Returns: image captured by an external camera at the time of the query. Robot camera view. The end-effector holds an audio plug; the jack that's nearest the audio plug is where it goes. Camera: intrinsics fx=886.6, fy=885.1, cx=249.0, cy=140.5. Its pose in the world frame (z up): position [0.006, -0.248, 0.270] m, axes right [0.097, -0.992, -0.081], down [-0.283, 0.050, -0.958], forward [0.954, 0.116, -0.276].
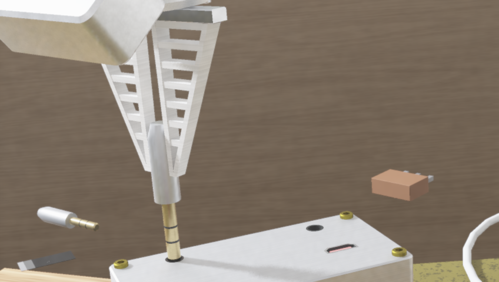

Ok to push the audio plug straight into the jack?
Yes. It's lined up and straight, so push it straight in.
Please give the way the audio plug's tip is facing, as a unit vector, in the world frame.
[0.00, 0.00, -1.00]
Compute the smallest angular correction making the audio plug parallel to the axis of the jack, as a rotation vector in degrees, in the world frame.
[0, 0, 0]
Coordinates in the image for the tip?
[174, 258]
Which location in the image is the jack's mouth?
[174, 258]
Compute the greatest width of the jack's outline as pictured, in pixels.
15 px
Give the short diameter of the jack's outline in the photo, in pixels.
6 px
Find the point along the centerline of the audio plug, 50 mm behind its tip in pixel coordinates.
[163, 159]
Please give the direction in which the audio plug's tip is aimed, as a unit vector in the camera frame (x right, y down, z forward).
[0.08, 0.96, 0.28]
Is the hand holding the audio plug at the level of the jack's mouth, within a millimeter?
yes
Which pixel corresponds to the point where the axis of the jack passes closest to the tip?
[174, 258]
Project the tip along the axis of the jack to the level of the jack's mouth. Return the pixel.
[174, 258]
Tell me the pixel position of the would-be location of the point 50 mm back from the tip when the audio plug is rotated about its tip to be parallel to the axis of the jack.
[163, 159]
